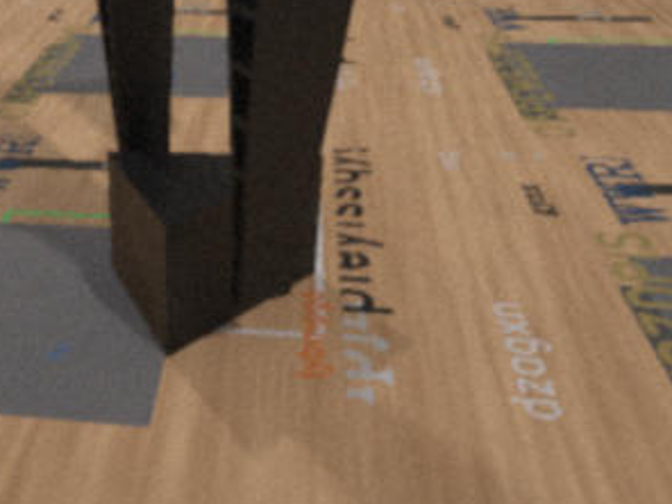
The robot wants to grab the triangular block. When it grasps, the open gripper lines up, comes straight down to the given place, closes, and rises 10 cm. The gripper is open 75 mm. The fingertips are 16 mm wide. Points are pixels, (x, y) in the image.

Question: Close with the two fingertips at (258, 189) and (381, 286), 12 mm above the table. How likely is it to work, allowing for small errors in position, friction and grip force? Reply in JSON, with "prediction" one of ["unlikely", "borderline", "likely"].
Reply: {"prediction": "likely"}
